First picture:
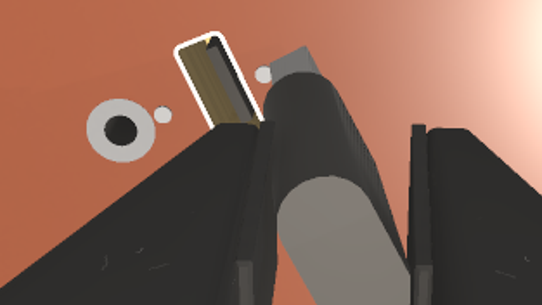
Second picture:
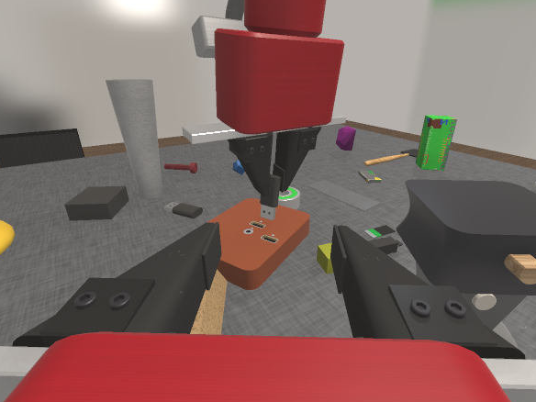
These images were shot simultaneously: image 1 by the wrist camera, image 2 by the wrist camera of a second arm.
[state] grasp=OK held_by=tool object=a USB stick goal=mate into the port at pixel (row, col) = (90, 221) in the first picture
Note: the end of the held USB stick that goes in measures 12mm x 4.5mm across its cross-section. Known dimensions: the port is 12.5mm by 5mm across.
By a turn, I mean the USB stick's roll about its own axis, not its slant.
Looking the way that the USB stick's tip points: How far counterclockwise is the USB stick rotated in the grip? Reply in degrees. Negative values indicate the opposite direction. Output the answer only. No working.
27
